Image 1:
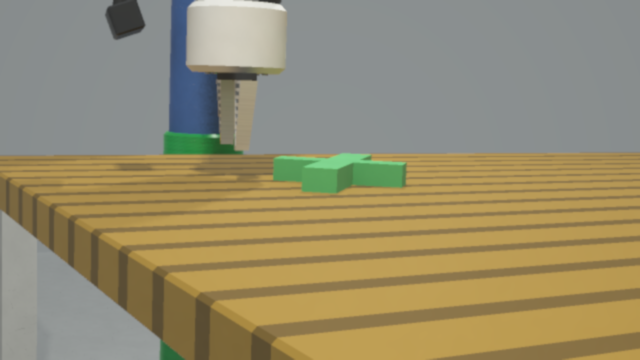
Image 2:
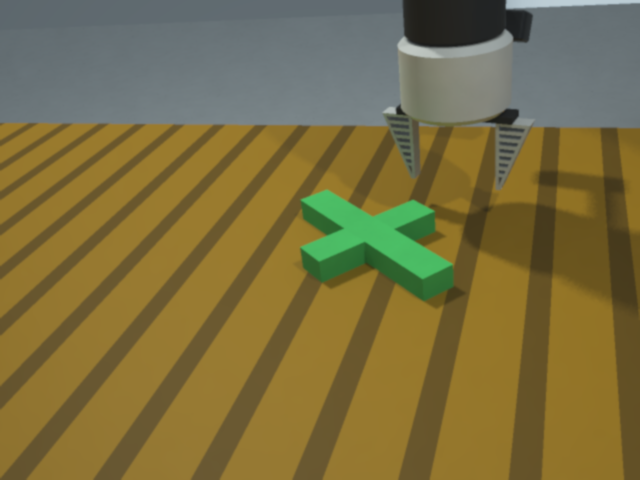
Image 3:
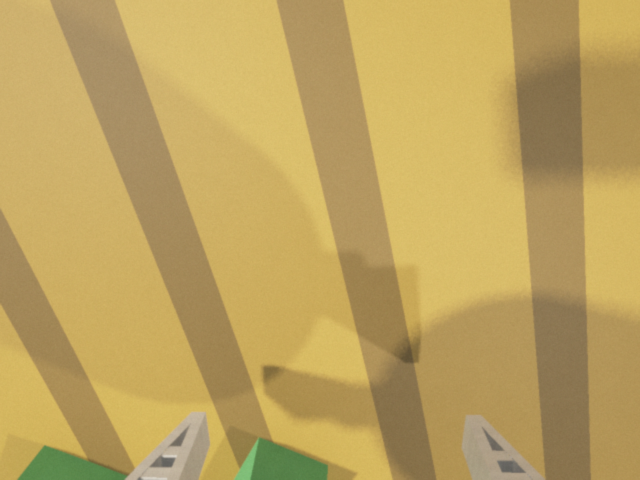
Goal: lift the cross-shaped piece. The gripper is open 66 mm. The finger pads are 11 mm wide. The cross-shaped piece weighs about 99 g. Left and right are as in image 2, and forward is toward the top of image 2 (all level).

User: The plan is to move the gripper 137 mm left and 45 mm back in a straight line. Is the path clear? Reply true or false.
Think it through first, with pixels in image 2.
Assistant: Path of the gripper's tip: (456, 181) to (281, 225)
Height above the table: 25 mm to 25 mm
Nothing is in the way.
Answer: true
